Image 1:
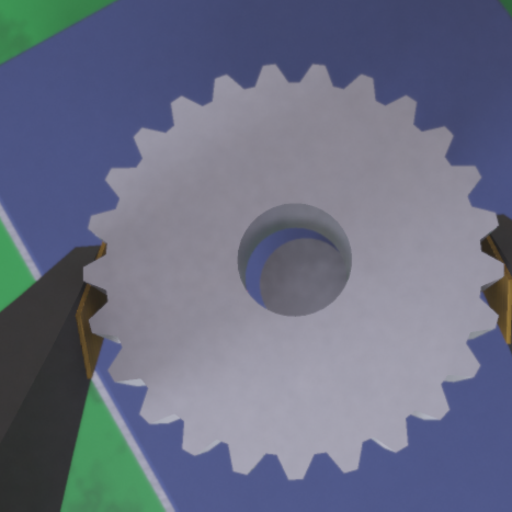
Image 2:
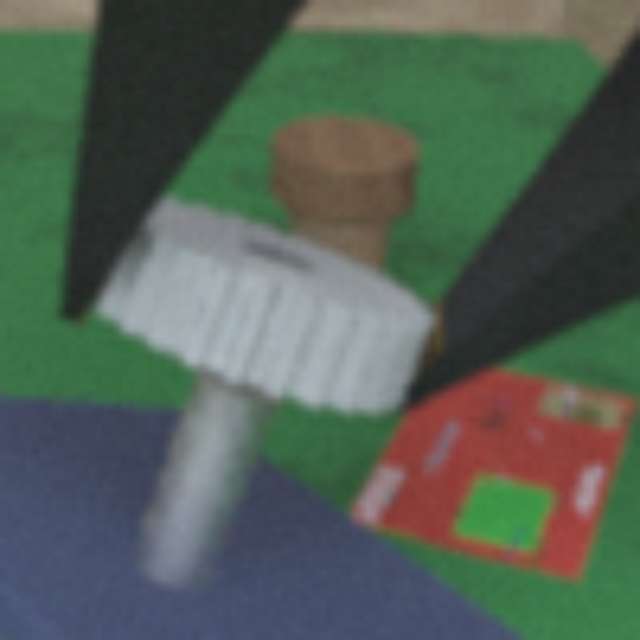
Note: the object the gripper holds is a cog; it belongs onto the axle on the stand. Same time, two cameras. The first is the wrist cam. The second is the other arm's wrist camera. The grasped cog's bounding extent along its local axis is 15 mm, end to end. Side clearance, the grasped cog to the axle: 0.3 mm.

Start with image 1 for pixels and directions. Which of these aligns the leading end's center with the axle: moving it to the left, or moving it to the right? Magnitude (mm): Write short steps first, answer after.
Leading end at [296, 277], axle at [305, 283]
Gap along the axis ≈ 6.7 mm
Pushed straight on, it lands at [296, 284]
Its miss has a component of 9.3 px to the left
Scale that way ≈ 6.67 px/mm
Offset = 9.3 / 6.67 = 1.4 mm
Answer: 1.4 mm right
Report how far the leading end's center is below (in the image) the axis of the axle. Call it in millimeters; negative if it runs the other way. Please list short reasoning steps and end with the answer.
Leading end at [296, 277], axle at [305, 283]
Gap along the axis ≈ 6.7 mm
Pushed straight on, it lands at [296, 284]
Its miss has a component of 0.7 px toward the bottom of the picture
Scale that way ≈ 6.64 px/mm
Offset = 0.7 / 6.64 = 0.1 mm
Answer: +0.1
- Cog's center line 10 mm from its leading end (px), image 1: [295, 265]
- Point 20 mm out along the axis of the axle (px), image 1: [305, 260]
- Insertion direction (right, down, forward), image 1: [-0.03, 0.25, 0.97]
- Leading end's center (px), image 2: [245, 343]
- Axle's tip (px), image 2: [239, 383]
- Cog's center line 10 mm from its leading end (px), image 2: [266, 286]
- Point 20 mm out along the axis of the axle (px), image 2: [281, 269]
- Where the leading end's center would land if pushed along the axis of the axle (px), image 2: [231, 381]
